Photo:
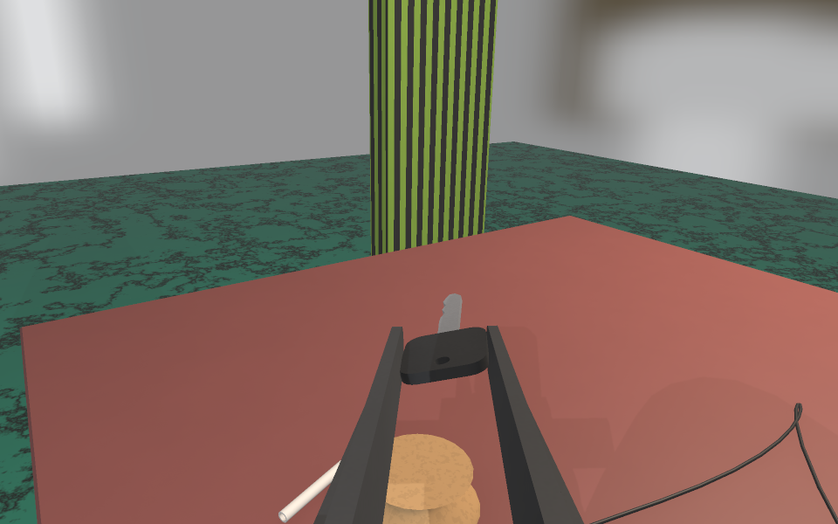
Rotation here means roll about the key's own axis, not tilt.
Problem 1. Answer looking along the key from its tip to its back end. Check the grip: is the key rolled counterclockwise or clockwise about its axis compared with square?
clockwise
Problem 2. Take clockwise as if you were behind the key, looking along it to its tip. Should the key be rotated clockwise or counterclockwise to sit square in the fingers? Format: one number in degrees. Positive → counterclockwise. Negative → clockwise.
-12
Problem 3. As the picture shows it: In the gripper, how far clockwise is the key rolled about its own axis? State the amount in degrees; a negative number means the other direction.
-12
